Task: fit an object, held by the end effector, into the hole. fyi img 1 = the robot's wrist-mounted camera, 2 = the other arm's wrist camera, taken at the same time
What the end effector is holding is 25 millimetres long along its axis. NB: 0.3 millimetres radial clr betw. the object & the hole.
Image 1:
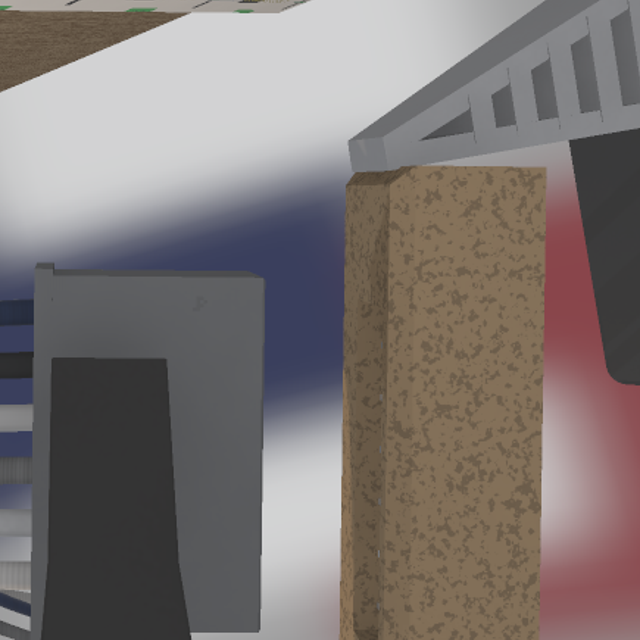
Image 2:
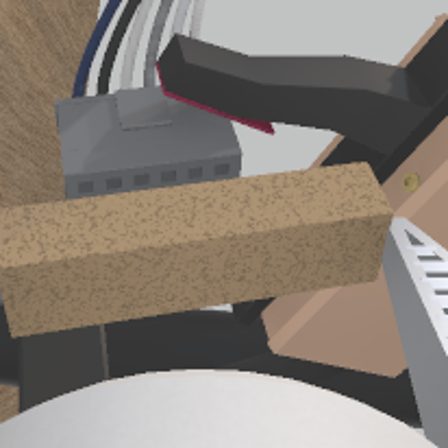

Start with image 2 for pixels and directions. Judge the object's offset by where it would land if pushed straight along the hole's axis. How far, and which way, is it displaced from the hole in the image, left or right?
3.5 mm left
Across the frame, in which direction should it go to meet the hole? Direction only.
right
